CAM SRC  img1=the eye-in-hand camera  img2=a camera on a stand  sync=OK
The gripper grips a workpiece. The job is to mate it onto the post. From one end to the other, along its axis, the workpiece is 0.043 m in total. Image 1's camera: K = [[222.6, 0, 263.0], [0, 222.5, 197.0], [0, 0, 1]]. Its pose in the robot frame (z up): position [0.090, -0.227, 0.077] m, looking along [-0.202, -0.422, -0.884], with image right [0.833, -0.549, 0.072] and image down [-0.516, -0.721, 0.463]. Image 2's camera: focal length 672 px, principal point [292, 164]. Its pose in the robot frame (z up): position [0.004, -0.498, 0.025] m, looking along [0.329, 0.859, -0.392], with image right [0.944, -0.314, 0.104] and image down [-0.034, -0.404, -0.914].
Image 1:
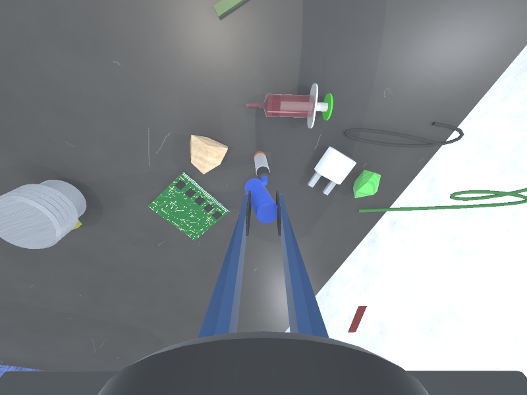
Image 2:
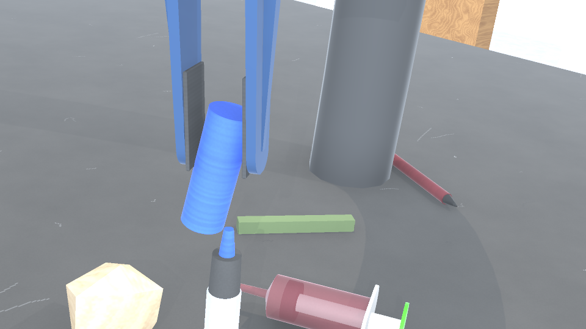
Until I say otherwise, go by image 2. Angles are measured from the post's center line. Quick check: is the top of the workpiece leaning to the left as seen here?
No.

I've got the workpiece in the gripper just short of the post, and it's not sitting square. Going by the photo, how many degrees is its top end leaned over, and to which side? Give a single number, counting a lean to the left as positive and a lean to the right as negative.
-10°

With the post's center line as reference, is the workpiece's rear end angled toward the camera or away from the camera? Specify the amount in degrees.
Toward, 2°

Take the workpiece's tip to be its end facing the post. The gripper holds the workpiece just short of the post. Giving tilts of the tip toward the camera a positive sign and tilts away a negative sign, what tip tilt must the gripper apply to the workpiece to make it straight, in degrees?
+2°
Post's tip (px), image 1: [265, 183]
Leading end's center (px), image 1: [254, 187]
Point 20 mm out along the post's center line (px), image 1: [267, 194]
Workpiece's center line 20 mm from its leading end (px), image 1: [259, 197]
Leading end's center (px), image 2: [202, 222]
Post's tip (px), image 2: [228, 228]
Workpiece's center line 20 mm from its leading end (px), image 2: [215, 173]
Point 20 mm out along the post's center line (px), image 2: [232, 177]
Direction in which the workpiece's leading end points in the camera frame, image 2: [-0.28, 0.87, 0.40]
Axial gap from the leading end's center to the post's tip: 1.5 mm
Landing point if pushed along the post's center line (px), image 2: [202, 226]
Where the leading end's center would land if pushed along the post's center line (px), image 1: [253, 186]
